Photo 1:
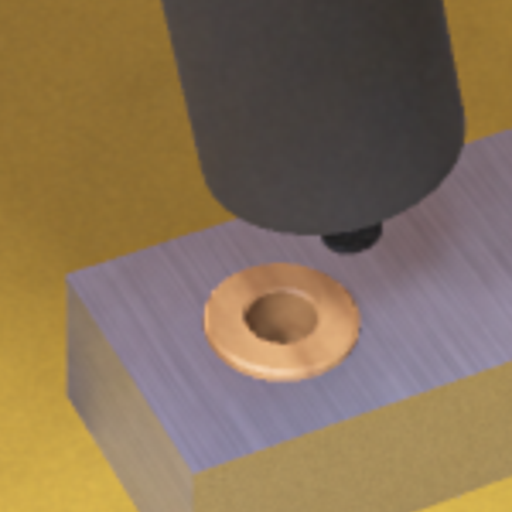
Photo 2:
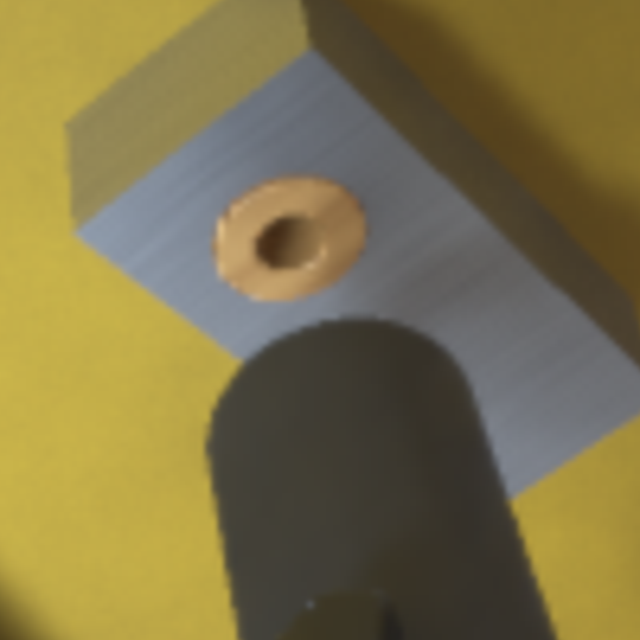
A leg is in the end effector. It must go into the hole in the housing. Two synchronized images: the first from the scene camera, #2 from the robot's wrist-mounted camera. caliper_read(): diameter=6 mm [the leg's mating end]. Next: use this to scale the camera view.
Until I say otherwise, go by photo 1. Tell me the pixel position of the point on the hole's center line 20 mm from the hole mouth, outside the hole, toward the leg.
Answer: (289, 158)
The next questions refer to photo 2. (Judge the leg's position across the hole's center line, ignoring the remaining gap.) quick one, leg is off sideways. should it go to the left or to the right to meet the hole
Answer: to the left
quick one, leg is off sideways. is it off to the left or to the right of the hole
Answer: to the right
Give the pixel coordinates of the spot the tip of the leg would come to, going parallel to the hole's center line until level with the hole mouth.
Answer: (308, 289)
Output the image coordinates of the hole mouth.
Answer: (291, 244)
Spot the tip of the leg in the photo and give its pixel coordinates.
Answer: (325, 364)
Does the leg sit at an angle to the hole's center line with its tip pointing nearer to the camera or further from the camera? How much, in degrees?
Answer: further, 11 degrees
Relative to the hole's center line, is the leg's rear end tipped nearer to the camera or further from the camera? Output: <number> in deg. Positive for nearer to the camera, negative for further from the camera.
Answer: 11
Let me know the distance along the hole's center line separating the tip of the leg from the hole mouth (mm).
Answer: 10.3 mm
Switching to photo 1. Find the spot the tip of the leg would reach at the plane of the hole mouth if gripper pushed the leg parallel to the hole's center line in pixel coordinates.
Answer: (347, 313)
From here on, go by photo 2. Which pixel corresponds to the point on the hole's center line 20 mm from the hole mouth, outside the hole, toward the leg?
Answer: (323, 396)
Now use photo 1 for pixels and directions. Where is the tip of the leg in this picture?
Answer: (352, 233)
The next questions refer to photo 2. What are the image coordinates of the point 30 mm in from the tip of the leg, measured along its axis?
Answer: (376, 569)
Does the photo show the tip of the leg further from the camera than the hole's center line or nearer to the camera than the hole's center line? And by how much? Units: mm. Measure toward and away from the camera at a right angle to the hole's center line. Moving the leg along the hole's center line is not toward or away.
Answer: further, 6.1 mm
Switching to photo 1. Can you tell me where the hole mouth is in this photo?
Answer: (282, 315)
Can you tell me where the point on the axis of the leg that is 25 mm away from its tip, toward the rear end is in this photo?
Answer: (308, 27)
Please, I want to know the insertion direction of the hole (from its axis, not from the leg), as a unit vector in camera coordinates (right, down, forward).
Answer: [-0.04, 0.77, 0.64]
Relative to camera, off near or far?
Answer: Far
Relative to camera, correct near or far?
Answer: Near
